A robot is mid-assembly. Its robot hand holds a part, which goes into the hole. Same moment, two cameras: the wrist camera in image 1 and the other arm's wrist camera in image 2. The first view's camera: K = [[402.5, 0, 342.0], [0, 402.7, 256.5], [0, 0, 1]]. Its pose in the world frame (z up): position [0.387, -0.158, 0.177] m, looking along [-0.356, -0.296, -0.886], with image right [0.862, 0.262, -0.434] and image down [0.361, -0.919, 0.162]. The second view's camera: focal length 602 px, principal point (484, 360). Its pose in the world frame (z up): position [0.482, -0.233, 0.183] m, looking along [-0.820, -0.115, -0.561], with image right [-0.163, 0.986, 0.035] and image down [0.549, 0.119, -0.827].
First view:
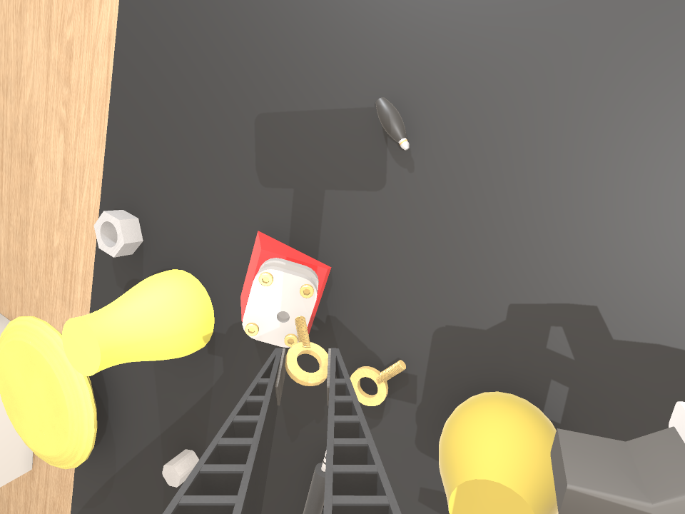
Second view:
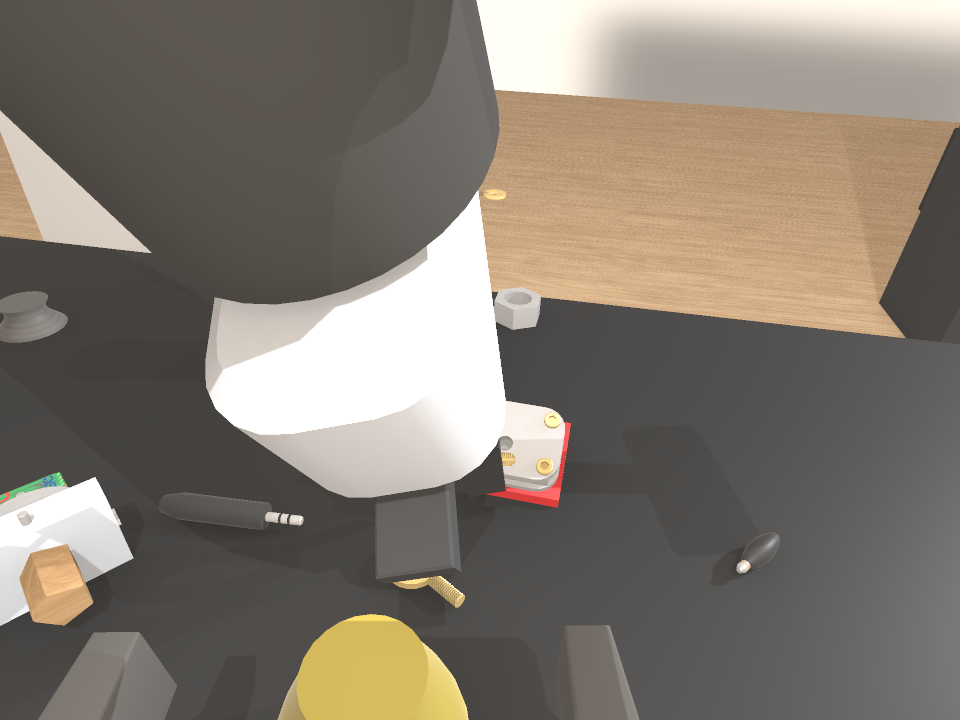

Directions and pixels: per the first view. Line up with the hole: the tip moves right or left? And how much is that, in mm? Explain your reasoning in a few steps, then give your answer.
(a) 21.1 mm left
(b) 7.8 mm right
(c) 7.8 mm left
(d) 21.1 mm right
Tip at (299, 319), hole at (283, 316)
Gap along the axis ≈ 4.0 mm
Pushed straight in, it lands at (300, 314)
Its miss has a component of 16.6 px right
Scale that way ≈ 2.12 px/mm
Offset = 16.6 / 2.12 = 7.8 mm
Answer: c

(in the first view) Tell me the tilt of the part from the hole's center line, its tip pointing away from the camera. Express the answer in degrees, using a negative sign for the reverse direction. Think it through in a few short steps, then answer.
Tip at (299, 319)
30 mm back along its center line: (311, 377)
If it were straight, that would be at (292, 355)
The difference has a component of 23.7 px away from the camera
At about 2.12 px/mm, that's 23.7 / 2.12 = 11.2 mm
Its rear end leans asin(11.2 / 30) = 22° that way, so its tip points towards the camera
Answer: -22

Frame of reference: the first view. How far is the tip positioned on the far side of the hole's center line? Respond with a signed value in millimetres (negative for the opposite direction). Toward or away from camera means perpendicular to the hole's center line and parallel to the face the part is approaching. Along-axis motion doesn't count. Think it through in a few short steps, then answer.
The first view: tip at (299, 319), hole at (283, 316)
The second view: tip at (510, 459), hole at (505, 443)
Let g be the gap along the axis, d the offset away from the first view's camera, and s the offset to the right in the first view
s ≈ 7.8 mm
In the first view it looks -1.1 mm out along the axis: 0.48 g + 0.87 d - 0.04 s = -1.1
In the second view it looks 1.3 mm across the axis (right is positive): -0.97 d - 0.23 s = 1.3
Solving: g = 4.1 mm, d = -3.2 mm
Answer: -3.2

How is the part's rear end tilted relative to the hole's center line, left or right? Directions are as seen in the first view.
right
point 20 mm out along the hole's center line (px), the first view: (276, 339)
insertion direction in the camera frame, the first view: [0.00, -0.33, 0.94]
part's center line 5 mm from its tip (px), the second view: (504, 459)
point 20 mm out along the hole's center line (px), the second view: (502, 422)
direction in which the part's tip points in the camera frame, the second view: [0.48, 0.17, 0.86]
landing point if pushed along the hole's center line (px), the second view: (510, 463)

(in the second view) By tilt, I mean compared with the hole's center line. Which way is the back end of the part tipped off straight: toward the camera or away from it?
The back end is tipped toward the camera.

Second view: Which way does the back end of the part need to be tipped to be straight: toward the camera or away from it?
The back end needs to be tipped away from the camera.
